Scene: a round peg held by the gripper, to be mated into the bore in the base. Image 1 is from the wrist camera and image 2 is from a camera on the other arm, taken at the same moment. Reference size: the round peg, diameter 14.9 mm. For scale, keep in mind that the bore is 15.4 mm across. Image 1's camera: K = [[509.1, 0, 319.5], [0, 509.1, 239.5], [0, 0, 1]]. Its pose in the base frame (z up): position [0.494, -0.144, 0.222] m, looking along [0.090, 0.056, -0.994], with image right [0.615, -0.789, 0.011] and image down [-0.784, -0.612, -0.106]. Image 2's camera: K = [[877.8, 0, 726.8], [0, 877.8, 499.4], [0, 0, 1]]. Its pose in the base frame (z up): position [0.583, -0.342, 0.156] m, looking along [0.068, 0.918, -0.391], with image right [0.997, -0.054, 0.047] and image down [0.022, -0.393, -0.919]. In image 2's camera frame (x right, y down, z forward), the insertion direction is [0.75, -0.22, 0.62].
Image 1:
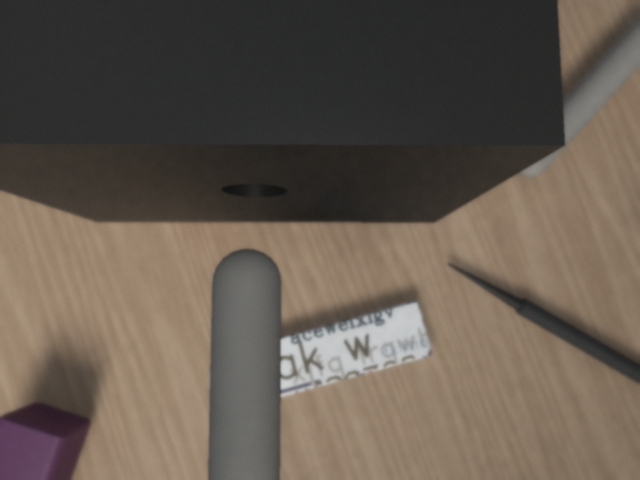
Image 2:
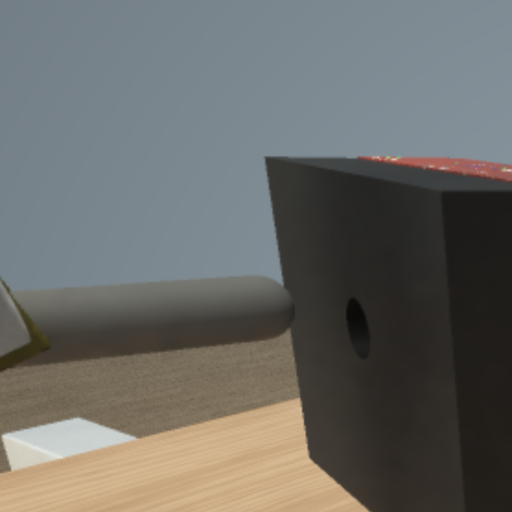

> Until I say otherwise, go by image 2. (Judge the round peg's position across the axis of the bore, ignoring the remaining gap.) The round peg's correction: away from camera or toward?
Away from the camera.

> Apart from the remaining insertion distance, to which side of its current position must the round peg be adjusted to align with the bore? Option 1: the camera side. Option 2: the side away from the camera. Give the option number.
2

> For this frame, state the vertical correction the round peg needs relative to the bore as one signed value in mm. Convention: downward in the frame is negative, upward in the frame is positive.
-7 mm

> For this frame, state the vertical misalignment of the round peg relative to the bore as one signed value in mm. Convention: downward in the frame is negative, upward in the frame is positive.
+7 mm
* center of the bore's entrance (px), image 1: [254, 190]
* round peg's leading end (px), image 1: [247, 249]
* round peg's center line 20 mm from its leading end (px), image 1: [246, 342]
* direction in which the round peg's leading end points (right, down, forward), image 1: [0.00, -1.00, 0.10]
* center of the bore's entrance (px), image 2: [358, 328]
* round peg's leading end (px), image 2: [292, 305]
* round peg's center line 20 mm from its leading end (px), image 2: [198, 313]
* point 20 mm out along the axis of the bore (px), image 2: [272, 337]
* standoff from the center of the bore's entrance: 14 mm
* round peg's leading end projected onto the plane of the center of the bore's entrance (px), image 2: [353, 300]
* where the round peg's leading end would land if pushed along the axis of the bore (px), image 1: [248, 184]
